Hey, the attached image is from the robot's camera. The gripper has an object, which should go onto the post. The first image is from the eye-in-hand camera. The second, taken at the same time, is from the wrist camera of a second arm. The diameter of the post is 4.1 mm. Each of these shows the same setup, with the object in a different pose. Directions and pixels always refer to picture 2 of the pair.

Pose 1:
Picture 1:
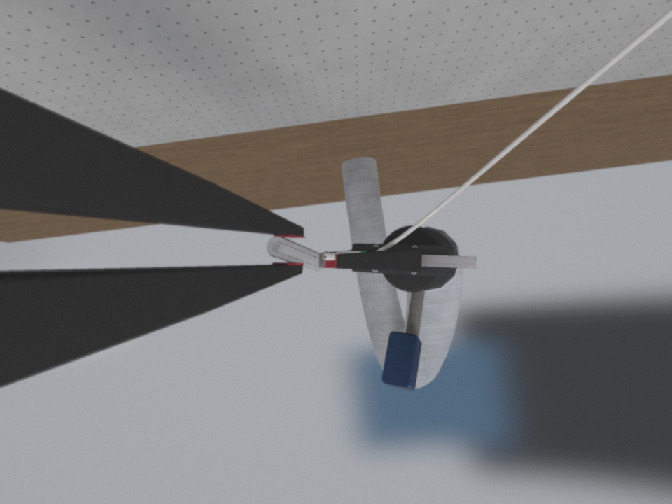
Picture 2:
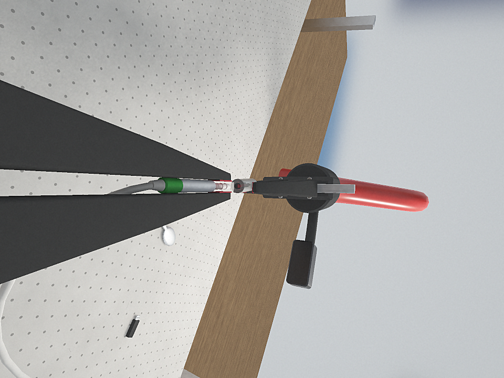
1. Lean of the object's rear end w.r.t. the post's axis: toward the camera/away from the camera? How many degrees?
Away, 11.6°

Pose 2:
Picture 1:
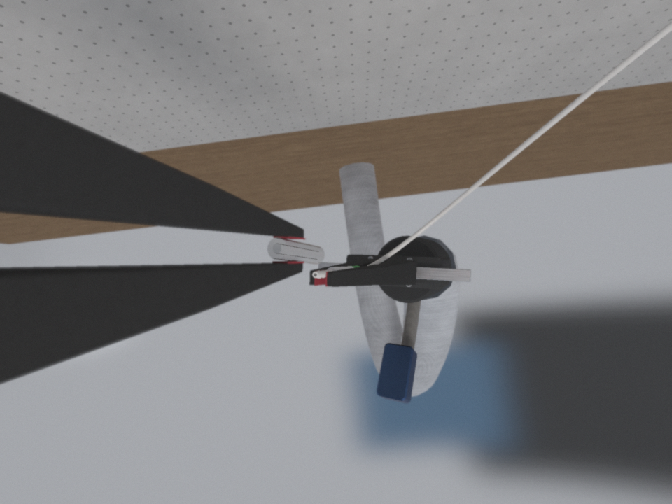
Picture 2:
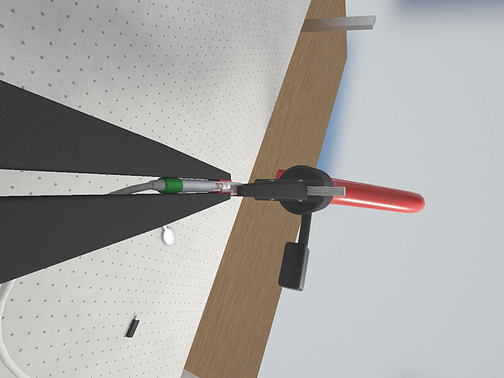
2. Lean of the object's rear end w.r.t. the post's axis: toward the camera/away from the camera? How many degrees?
Away, 4.2°

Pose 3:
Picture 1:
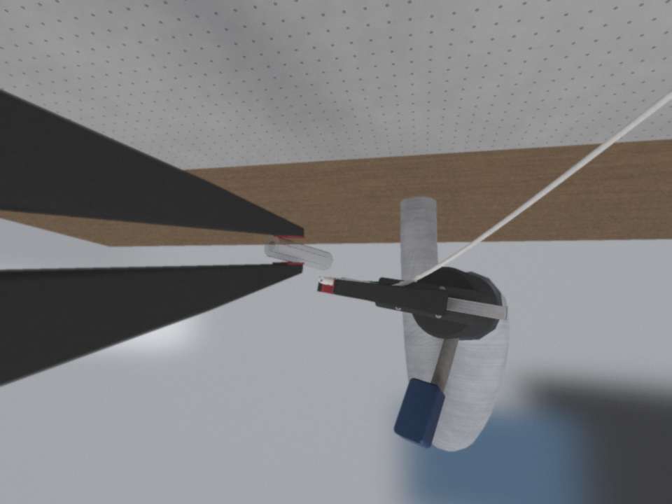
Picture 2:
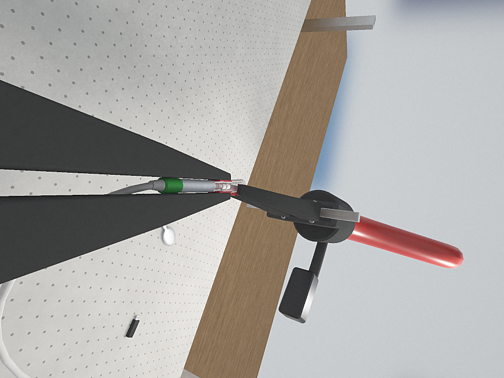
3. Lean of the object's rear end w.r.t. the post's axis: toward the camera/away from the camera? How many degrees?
Away, 2.0°

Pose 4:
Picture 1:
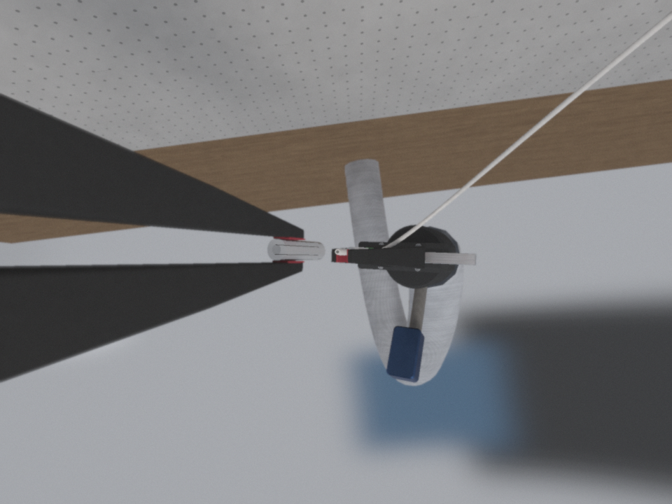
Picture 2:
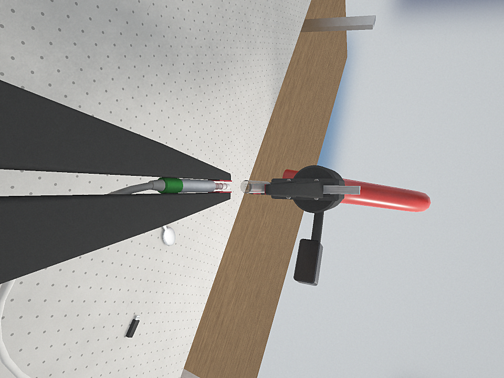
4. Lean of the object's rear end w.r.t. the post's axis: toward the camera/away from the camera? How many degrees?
0.0°

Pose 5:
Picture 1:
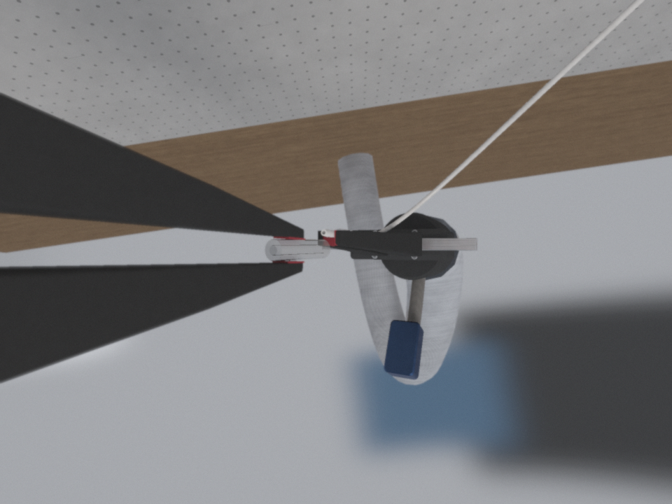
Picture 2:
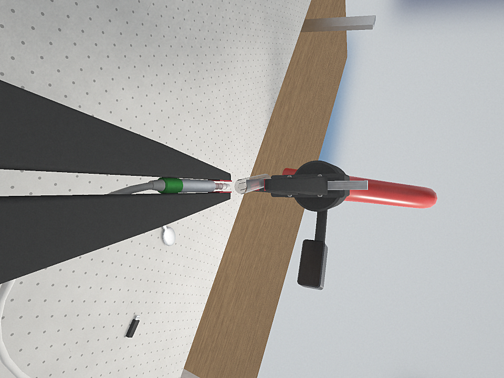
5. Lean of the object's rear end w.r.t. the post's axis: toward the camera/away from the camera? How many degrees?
Toward, 2.0°

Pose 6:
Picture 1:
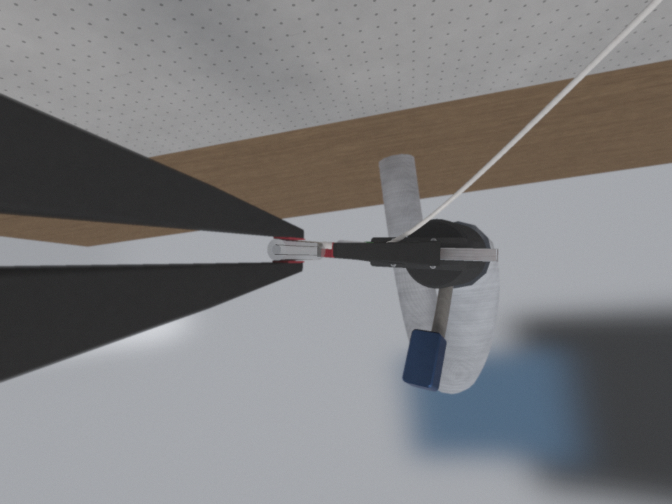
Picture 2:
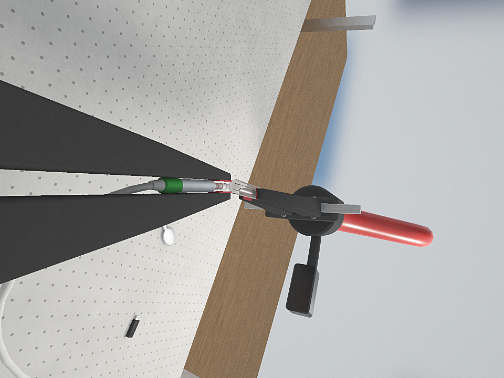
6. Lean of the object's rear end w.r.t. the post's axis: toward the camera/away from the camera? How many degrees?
Away, 0.1°
